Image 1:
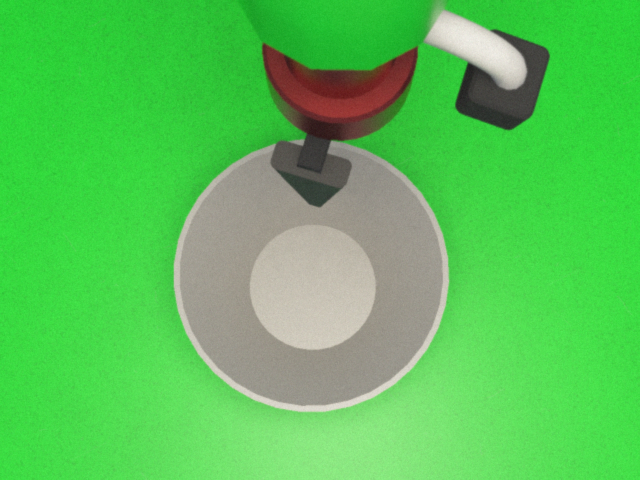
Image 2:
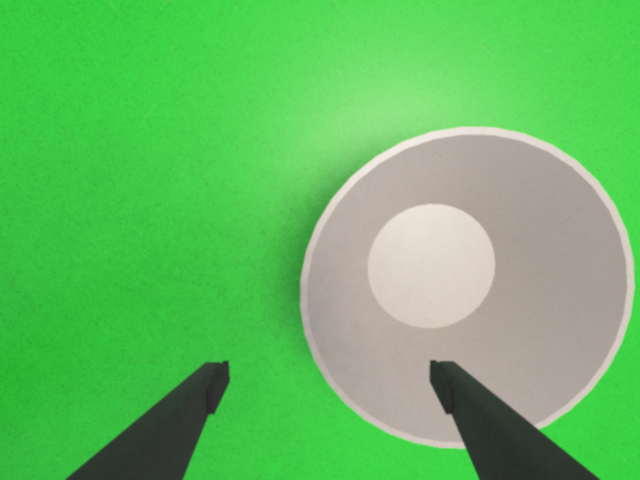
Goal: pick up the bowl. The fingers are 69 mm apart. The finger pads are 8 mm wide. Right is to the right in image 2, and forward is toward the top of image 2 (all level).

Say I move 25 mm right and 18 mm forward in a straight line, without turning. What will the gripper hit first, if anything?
Nothing
